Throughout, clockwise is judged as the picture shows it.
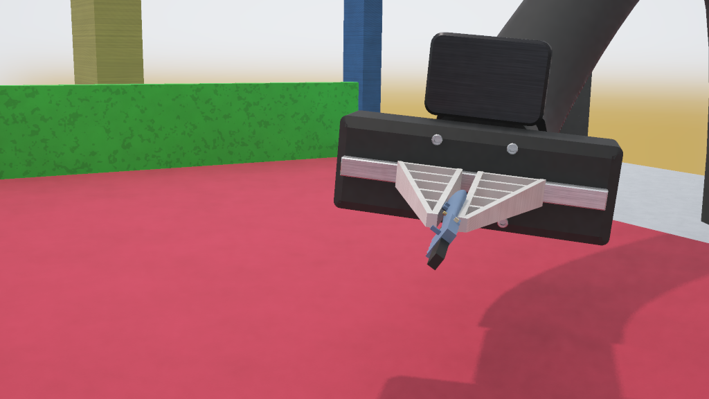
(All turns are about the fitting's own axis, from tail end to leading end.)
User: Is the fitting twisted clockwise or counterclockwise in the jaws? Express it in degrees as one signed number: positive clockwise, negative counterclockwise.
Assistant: +30.7
